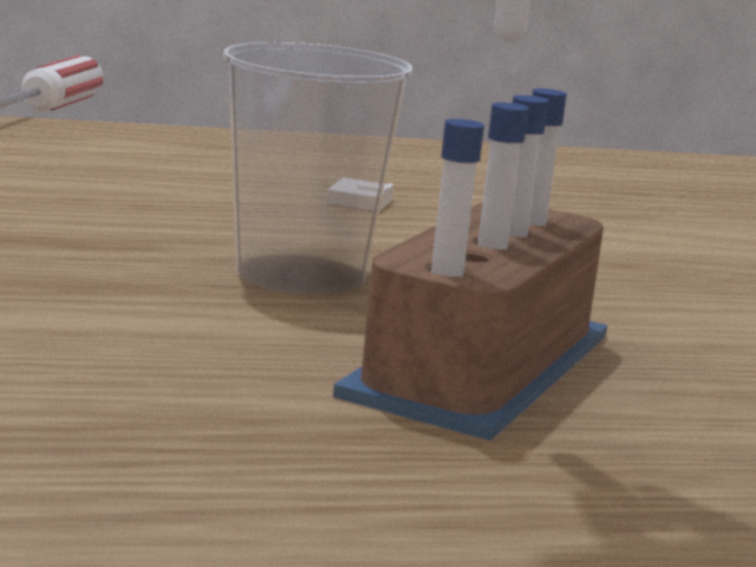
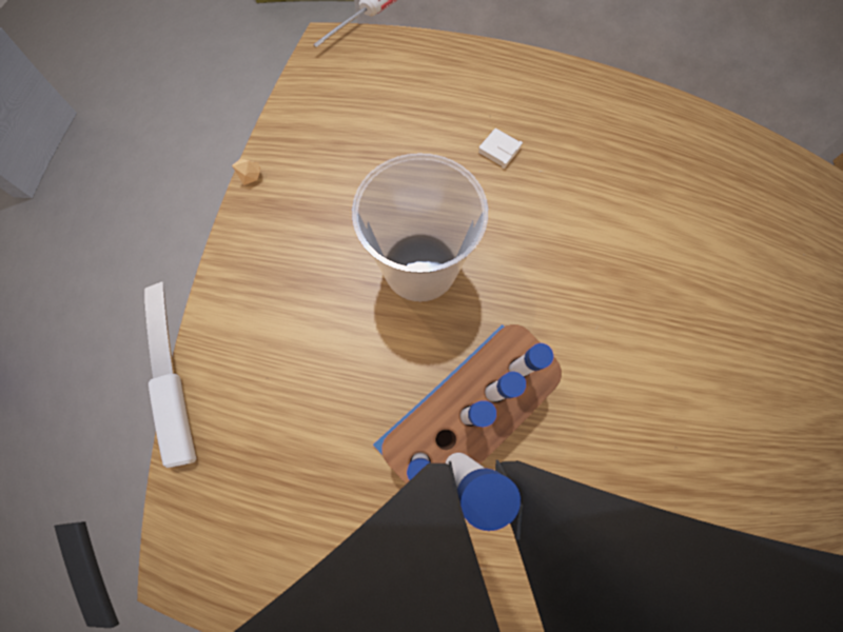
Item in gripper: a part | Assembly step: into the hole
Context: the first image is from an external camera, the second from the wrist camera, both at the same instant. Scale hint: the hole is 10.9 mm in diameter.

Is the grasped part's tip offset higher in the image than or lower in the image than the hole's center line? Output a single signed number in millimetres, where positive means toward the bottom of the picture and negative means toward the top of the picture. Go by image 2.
+7
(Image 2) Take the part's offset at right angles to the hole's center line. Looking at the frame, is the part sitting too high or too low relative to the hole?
Too low
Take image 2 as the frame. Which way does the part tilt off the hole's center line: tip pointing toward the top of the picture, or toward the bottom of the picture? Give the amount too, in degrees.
0 degrees
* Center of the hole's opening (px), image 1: [471, 255]
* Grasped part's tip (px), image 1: [508, 40]
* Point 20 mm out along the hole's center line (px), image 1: [479, 189]
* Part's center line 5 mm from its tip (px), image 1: [511, 22]
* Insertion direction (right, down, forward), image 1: [-0.09, 0.95, 0.30]
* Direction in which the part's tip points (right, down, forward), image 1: [-0.09, 0.95, 0.31]
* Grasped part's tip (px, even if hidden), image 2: [457, 464]
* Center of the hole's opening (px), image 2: [446, 439]
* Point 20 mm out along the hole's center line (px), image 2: [448, 441]
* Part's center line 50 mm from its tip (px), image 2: [474, 483]
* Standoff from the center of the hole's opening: 64 mm
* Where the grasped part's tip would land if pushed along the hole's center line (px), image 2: [446, 452]
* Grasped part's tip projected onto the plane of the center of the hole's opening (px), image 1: [481, 262]
